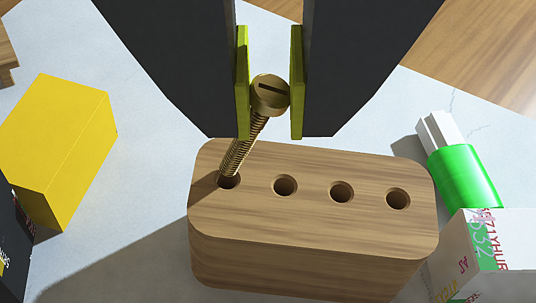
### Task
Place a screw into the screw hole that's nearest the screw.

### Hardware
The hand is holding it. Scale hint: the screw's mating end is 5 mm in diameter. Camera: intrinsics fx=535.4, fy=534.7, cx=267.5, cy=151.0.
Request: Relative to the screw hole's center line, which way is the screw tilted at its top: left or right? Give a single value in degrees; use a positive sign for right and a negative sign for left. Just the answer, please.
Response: 15
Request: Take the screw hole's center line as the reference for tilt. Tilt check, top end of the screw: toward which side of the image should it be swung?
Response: Left
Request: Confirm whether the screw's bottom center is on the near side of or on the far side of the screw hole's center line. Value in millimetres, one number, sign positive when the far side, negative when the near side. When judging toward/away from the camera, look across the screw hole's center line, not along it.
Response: 1.8
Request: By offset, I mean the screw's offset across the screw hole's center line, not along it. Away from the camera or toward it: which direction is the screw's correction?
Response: Toward the camera.
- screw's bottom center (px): (227, 169)
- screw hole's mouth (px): (227, 178)
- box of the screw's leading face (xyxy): [218, 161, 236, 177]
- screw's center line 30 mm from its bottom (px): (268, 97)
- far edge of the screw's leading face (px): (228, 161)
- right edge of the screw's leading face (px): (236, 170)
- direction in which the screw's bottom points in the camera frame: [-0.35, 0.54, 0.77]
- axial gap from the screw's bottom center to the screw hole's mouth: 1.7 mm
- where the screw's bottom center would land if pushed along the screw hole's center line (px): (227, 172)
